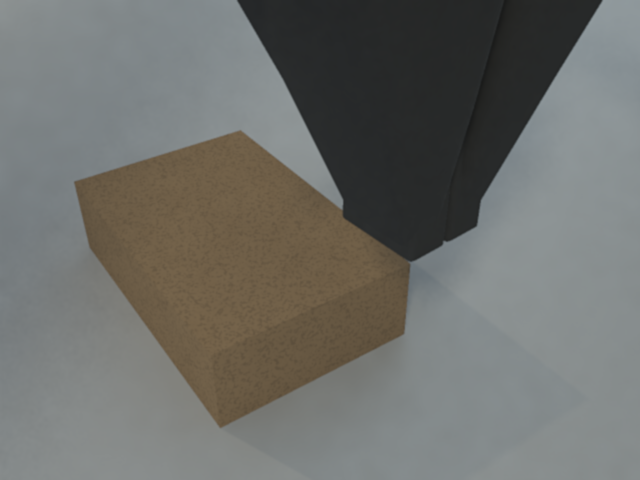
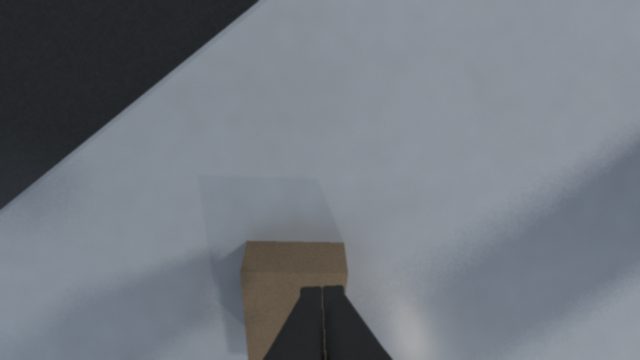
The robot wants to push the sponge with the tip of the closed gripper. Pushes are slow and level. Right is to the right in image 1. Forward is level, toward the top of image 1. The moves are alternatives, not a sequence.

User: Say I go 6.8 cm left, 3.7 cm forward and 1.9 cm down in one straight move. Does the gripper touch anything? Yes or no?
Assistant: No

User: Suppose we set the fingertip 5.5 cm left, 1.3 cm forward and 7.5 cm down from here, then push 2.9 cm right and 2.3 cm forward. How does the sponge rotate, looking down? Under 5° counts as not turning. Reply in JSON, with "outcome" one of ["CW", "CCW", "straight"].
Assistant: {"outcome": "CCW"}

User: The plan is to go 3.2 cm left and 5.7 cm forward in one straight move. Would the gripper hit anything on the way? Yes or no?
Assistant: No

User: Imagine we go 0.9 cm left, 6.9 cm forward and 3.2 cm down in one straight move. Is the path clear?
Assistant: Yes

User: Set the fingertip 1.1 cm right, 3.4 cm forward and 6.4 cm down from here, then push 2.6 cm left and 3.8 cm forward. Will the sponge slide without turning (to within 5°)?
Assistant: No

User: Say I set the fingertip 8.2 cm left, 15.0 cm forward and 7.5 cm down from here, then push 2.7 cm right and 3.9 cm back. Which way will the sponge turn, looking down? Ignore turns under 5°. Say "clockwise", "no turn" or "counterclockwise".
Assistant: no turn
